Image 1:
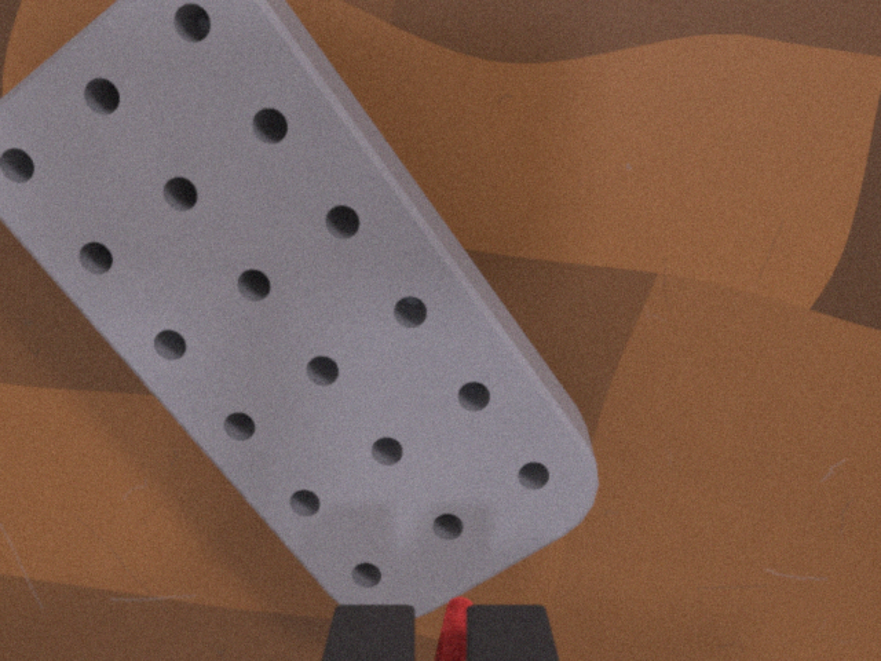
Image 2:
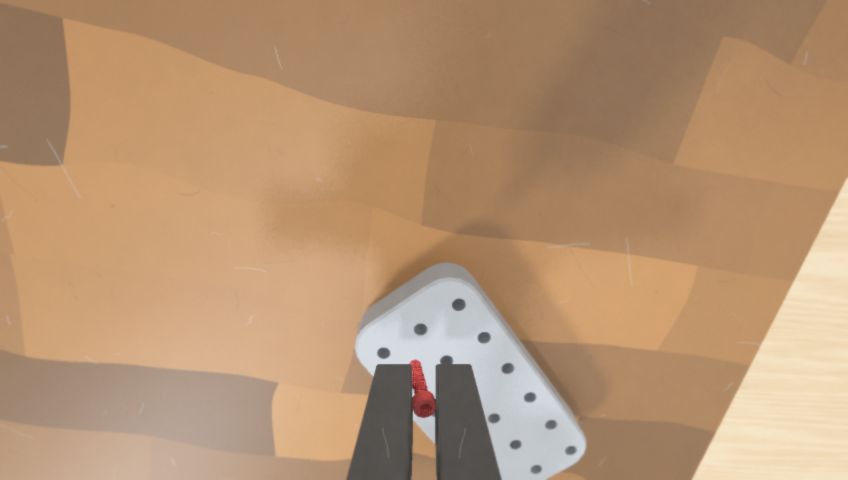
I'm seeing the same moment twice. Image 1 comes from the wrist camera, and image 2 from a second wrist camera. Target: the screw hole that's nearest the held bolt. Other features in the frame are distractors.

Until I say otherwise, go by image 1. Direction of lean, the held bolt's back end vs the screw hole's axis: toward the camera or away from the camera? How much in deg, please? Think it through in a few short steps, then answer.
Leading end at x=460, y=607
10 mm back along its center line: x=450, y=659
If it were straight, that would be at x=459, y=657
The difference has a component of 2.4 px away from the camera
At about 6.4 px/mm, that's 2.4 / 6.4 = 0.4 mm
Its back end leans asin(0.4 / 10) = 2° that way, so its leading end points toward the camera
So: away, 2 degrees
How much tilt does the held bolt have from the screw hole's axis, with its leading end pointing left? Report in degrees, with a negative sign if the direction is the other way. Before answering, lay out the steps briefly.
Leading end at x=460, y=607
10 mm back along its center line: x=450, y=659
If it were straight, that would be at x=459, y=657
The difference has a component of 9.7 px left
At about 7.85 px/mm, that's 9.7 / 7.85 = 1.2 mm
Its back end leans asin(1.2 / 10) = 7° that way, so its leading end points right
So: -7
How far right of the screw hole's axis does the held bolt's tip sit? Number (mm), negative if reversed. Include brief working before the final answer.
Leading end at x=460, y=607, screw hole at x=447, y=526
Gap along the axis ≈ 20.3 mm
Pushed straight in, it lands at x=462, y=527
Its miss has a component of 14.6 px right
Scale that way ≈ 6.27 px/mm
Offset = 14.6 / 6.27 = 2.3 mm
So: 2.3
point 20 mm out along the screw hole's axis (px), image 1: x=444, y=605
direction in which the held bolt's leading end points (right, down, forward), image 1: [0.16, -0.37, 0.92]
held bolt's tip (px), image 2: x=414, y=364
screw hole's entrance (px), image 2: x=420, y=329
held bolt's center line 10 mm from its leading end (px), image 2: x=419, y=385
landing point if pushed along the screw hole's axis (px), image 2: x=414, y=329
